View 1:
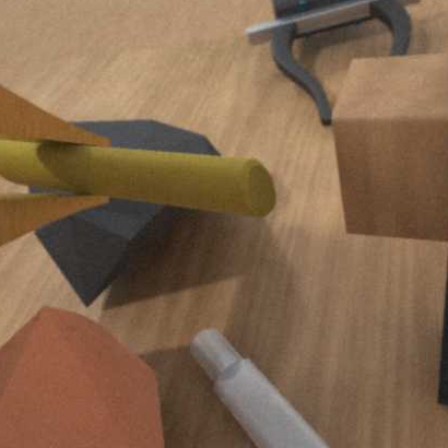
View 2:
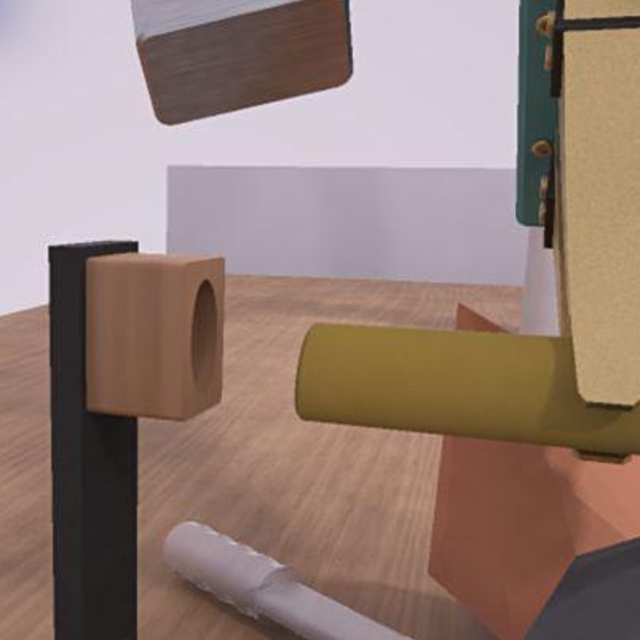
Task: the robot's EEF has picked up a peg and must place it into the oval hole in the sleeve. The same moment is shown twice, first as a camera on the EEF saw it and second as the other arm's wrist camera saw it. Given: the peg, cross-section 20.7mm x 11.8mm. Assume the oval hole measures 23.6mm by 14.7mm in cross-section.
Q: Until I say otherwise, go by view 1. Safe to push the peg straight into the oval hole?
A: No. Swing the peg's rear end 3° down in the image and 2° toward the camera, pivoting on its leading end. Turn it 25° counterclockwise, as seen from its rear end. Shift the peg 9.6 mm up in the image and 1.4 mm away from the camera. Then slide it straight in.
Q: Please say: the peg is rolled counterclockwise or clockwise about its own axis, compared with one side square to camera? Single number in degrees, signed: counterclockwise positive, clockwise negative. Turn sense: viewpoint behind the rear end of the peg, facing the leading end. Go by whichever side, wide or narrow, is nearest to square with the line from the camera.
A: +22
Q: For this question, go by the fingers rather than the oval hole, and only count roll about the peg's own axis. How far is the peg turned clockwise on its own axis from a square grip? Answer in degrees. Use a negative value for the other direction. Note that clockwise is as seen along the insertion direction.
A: -25
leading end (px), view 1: (263, 189)
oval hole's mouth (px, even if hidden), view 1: (350, 149)
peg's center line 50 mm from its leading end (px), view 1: (98, 172)
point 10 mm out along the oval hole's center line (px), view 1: (305, 148)
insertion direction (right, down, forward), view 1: [0.92, 0.07, -0.39]
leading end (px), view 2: (304, 370)
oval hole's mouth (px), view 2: (204, 337)
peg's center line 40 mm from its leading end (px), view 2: (507, 387)
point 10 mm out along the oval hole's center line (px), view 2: (250, 340)
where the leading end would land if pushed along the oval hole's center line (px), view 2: (216, 363)
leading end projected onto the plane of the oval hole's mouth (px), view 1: (346, 193)
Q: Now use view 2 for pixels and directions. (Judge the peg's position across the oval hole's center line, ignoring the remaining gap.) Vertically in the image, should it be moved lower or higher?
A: Higher
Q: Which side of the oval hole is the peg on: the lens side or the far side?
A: the far side
